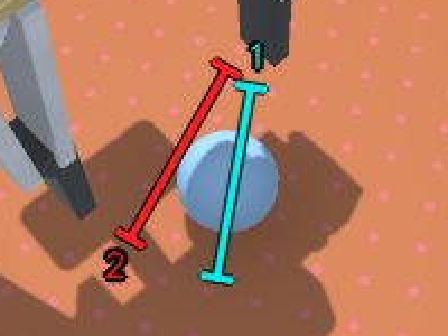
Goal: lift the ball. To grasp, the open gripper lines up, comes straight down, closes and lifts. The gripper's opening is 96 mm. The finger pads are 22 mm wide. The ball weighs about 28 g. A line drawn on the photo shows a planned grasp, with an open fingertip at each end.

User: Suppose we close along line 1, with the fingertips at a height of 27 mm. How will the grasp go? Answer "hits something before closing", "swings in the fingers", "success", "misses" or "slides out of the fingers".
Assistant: success
